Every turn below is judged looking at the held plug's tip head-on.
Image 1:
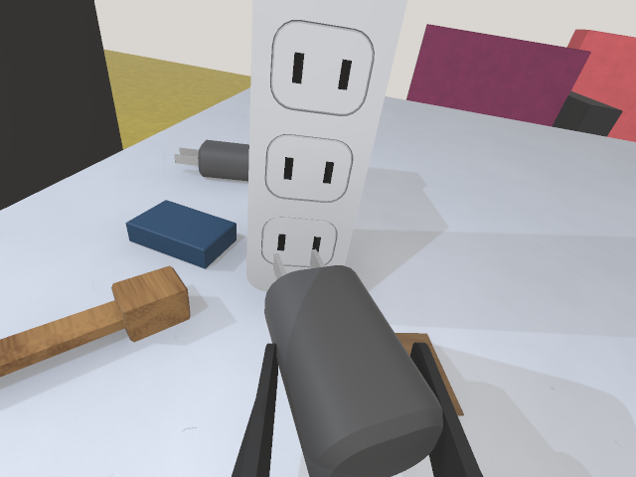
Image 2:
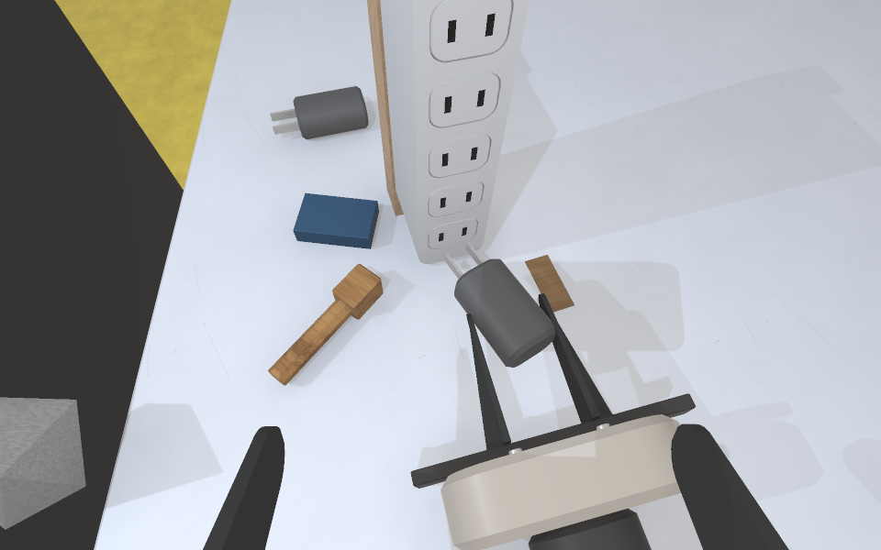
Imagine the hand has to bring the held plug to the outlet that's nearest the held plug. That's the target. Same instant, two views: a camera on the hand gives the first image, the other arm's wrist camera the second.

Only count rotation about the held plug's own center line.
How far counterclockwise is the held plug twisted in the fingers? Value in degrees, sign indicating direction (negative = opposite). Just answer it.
7
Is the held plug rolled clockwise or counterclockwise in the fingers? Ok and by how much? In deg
counterclockwise, 7°
